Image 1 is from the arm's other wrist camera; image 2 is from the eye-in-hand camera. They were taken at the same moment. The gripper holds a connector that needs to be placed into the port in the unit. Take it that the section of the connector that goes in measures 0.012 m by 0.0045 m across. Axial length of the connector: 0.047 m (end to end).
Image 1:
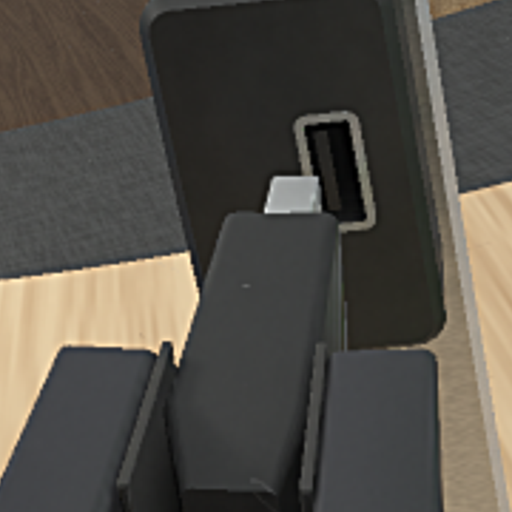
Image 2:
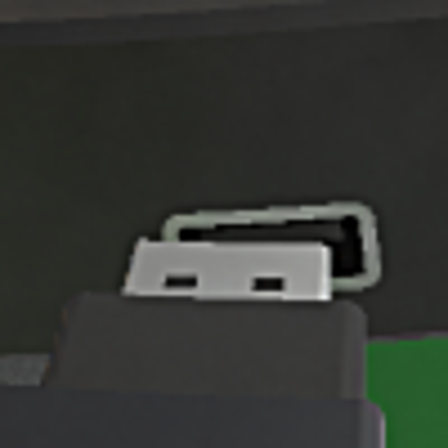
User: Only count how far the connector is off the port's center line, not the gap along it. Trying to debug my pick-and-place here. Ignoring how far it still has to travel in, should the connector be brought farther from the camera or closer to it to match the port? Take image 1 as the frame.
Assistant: Closer
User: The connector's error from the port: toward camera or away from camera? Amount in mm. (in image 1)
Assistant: Away from camera, 2 mm.
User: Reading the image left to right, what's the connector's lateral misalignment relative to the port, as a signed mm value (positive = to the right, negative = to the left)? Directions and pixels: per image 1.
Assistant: -3 mm
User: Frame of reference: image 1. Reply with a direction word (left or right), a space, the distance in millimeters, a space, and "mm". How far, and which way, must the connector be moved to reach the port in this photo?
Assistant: right 3 mm
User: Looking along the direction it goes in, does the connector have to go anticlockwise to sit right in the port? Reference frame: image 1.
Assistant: Yes
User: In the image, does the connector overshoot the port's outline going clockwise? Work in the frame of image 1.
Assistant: Yes.
